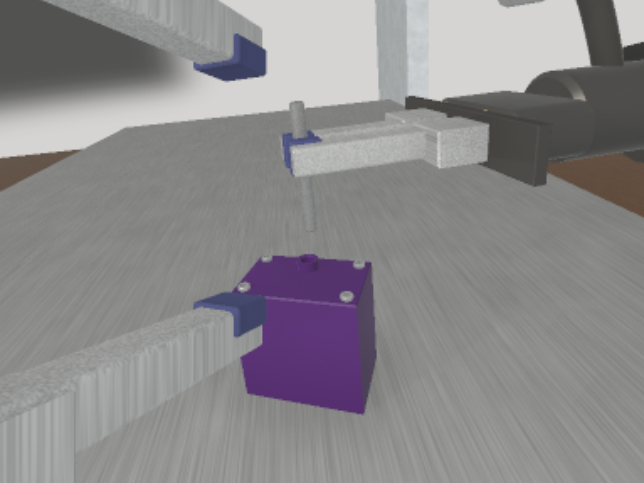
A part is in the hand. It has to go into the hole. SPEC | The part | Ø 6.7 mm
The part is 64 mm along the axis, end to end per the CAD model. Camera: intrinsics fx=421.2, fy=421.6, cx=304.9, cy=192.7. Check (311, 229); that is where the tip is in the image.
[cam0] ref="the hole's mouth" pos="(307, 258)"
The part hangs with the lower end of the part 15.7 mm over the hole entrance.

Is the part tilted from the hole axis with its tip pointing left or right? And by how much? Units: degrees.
Right, 1°

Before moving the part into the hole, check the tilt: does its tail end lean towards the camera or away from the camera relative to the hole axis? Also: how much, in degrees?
Towards, 2°

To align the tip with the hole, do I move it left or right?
Left

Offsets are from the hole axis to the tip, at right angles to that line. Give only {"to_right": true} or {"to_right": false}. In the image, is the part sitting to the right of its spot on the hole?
{"to_right": true}

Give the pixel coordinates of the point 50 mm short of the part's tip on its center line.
(299, 132)

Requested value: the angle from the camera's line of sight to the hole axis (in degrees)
62°

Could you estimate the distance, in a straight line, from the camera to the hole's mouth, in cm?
22.0 cm

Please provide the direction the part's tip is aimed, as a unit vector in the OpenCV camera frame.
[0.11, 0.92, 0.37]

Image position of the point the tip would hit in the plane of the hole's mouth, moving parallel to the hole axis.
(313, 257)

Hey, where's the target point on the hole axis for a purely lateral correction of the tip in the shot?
(304, 231)

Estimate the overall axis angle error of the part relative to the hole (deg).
2°
